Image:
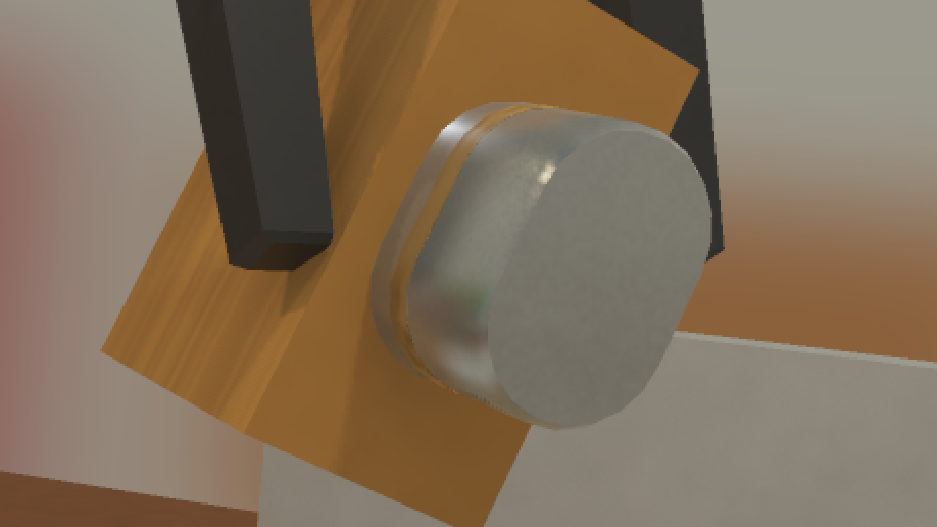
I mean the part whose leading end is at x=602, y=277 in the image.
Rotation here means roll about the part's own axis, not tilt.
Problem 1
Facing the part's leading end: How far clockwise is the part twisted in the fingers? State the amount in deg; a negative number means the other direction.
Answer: 23
